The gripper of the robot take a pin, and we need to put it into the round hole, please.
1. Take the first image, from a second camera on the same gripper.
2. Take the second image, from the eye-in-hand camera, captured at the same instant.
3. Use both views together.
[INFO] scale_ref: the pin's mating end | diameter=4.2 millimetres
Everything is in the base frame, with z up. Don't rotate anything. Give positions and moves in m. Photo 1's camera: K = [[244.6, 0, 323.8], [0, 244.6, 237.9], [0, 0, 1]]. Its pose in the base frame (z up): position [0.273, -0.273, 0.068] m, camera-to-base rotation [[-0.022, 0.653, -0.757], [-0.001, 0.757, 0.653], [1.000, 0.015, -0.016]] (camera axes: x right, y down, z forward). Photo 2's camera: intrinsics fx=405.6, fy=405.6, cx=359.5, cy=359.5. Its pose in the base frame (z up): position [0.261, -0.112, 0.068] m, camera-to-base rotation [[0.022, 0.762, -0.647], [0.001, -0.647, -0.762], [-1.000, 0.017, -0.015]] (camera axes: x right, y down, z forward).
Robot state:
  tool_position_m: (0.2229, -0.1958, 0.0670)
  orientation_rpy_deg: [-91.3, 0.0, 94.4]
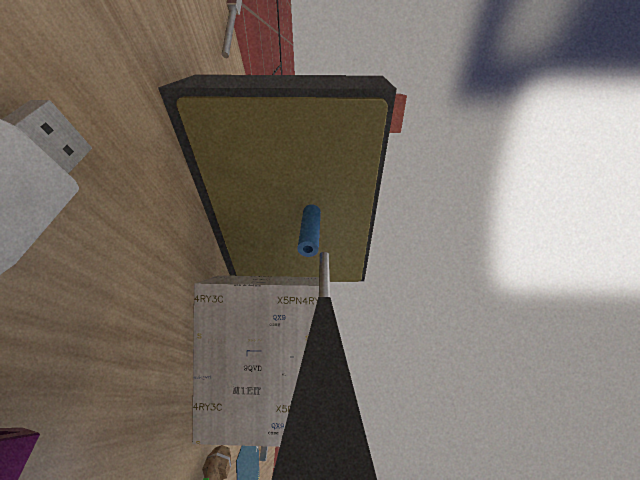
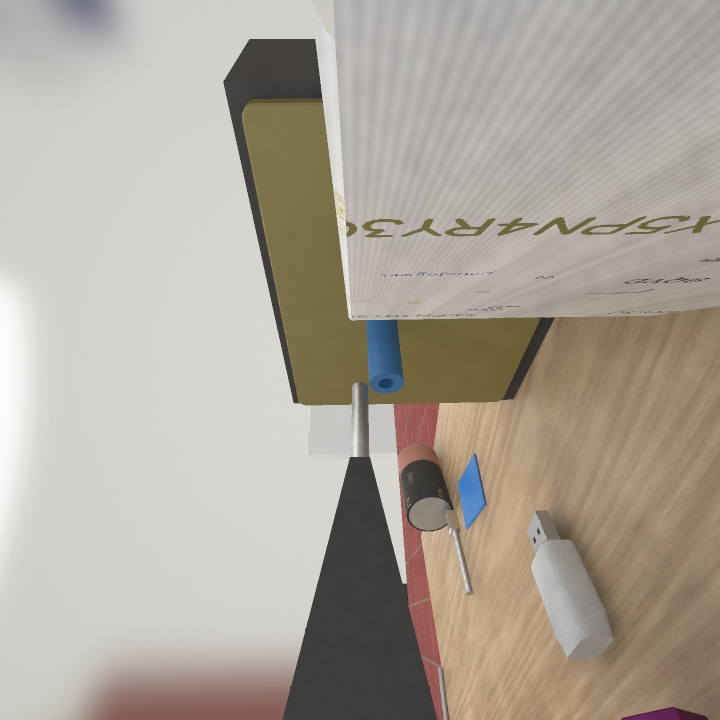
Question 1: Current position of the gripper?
(0.2229, -0.1958, 0.0670)
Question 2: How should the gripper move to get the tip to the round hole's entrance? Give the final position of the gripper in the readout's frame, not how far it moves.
(0.2209, -0.1970, 0.0598)
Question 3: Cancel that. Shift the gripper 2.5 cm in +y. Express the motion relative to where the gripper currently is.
(0.0000, 0.0250, 0.0000)
